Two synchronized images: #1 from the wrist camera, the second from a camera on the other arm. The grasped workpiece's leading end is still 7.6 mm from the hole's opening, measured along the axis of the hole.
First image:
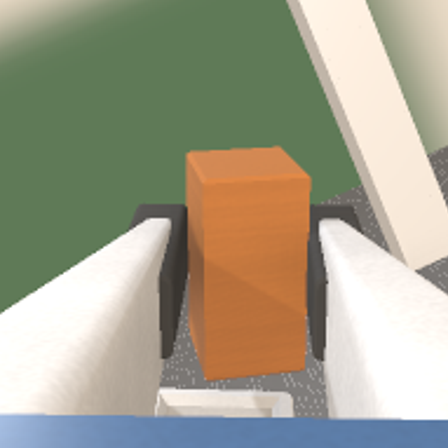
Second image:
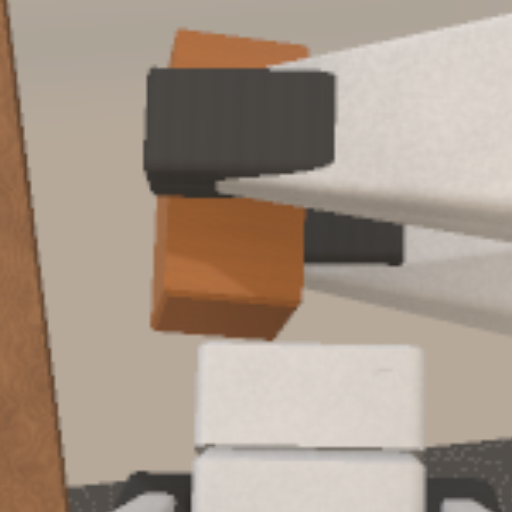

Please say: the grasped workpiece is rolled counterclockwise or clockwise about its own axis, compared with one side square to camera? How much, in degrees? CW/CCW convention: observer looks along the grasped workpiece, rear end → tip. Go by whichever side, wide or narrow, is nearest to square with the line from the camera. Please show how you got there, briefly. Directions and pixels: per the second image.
Across its tip, its midline runs from (161, 314) to (283, 324)
Square to the camera, that would run from (161, 317) to (284, 322)
So it's rolled about 8° counterclockwise
Answer: Counterclockwise, 8°
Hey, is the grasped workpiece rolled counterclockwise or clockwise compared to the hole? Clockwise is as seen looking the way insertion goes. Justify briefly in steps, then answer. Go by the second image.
Across its tip, its midline runs from (161, 314) to (283, 324)
Matched to the hole, that would run from (161, 318) to (284, 320)
So it's rolled about 13° counterclockwise
Answer: Counterclockwise
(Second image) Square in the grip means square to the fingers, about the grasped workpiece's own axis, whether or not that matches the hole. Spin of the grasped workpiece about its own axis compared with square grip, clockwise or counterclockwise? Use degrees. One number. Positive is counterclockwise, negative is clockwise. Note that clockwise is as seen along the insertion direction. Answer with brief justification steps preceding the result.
Across its tip, its midline runs from (161, 314) to (283, 324)
Square in the fingers, that would run from (161, 318) to (284, 320)
So it's rolled about 13° counterclockwise
Answer: 13
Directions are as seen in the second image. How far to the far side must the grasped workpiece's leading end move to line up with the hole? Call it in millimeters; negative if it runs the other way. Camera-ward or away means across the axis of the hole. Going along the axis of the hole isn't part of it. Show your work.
The second image: tip at (223, 319), hole at (311, 373)
The first image: tip at (244, 353), hole at (217, 430)
Let g be the gap along the axis, d the offset away from the second image's camera, and s the offset to the right in the second image
s ≈ -10.7 mm
In the second image it looks 6.3 mm out along the axis: 0.96 g - 0.27 d - 0.01 s = 6.3
In the first image it looks 4.4 mm across the axis (right is positive): 1.0 d + 0.01 s = 4.4
Solving: g = 7.7 mm, d = 4.5 mm
Answer: -4.5
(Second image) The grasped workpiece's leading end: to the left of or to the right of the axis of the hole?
Left
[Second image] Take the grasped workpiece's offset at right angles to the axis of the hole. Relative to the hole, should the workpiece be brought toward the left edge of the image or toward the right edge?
It should be brought toward the right edge.
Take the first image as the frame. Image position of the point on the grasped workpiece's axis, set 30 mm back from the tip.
(245, 182)
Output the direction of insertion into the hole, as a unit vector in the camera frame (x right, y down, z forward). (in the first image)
[-0.02, 0.95, 0.31]
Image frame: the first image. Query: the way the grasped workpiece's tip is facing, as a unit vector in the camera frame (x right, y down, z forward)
[0.00, 0.95, 0.31]
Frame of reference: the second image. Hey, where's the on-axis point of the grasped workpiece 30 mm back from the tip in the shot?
(231, 90)
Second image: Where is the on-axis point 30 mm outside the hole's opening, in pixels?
(317, 135)
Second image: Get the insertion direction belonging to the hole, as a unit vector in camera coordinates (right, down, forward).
[-0.02, 0.98, -0.21]
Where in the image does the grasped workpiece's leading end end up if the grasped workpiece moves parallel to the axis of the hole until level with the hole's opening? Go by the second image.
(220, 380)
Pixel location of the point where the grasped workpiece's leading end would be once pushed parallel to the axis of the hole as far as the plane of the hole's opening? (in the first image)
(243, 393)
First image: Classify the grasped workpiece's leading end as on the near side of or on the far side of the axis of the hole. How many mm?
Far side, 10.9 mm
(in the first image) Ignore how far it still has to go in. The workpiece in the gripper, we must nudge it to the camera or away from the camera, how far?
To the camera, 10.9 mm.
